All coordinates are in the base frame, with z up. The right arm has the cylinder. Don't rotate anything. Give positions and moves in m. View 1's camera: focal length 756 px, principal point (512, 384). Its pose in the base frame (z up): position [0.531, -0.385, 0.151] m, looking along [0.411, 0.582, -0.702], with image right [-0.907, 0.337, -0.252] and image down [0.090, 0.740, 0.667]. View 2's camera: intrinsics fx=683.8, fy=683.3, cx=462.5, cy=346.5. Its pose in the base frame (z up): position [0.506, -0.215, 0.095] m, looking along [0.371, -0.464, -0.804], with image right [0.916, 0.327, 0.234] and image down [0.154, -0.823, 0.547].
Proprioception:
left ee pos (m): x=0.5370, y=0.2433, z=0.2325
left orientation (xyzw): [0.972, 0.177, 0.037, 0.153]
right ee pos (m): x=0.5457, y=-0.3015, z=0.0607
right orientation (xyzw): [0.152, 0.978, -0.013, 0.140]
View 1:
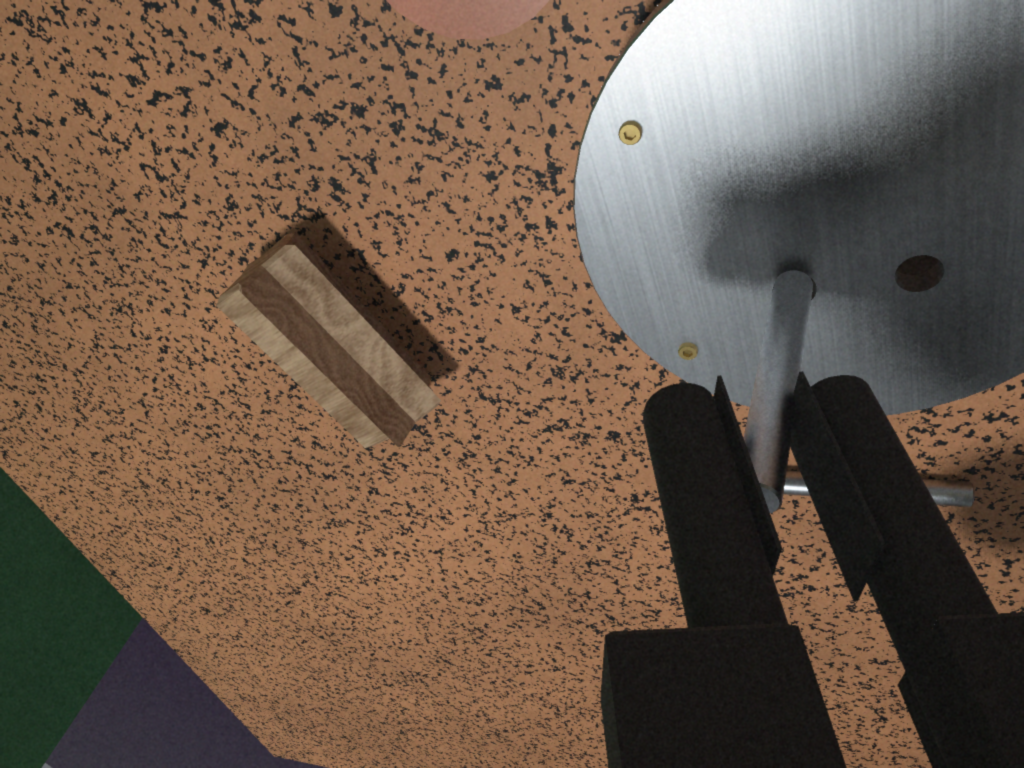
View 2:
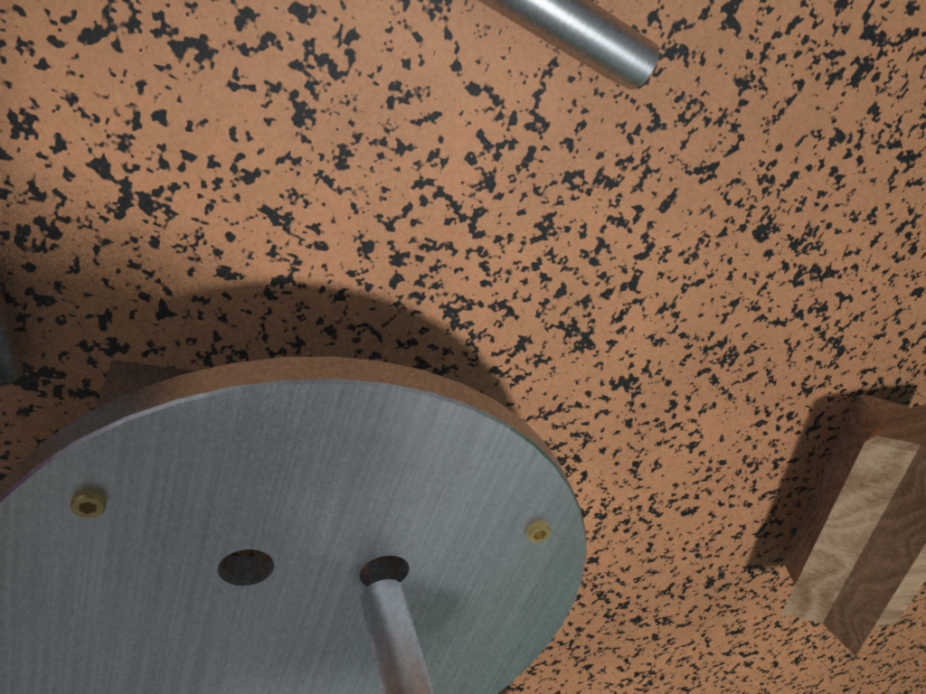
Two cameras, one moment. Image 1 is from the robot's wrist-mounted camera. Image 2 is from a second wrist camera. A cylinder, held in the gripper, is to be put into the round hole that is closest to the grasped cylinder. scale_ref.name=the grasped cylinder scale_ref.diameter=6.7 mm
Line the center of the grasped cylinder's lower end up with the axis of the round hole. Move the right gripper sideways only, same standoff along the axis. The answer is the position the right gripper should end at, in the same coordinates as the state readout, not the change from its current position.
x=0.5458, y=-0.2991, z=0.0607
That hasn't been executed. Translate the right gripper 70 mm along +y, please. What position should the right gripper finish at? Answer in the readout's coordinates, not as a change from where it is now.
x=0.5457, y=-0.2315, z=0.0607
